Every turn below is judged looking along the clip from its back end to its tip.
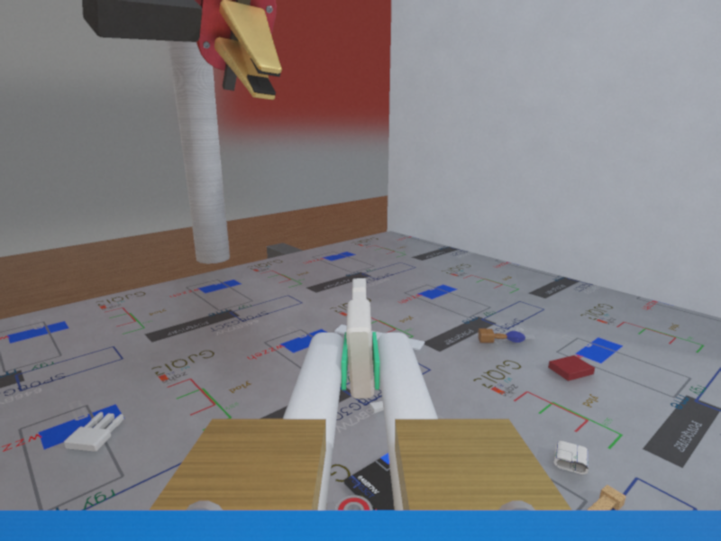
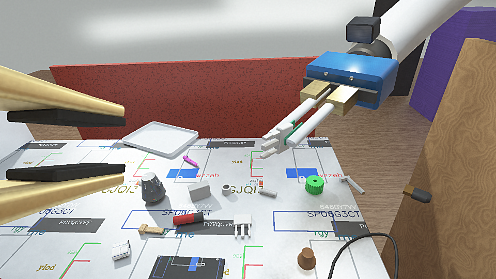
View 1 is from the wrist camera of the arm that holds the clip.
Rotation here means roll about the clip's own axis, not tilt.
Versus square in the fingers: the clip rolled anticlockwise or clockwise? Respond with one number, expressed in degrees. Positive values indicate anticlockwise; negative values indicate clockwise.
3
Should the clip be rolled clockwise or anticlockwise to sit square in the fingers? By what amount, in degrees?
3° clockwise
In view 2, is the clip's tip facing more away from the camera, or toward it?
toward
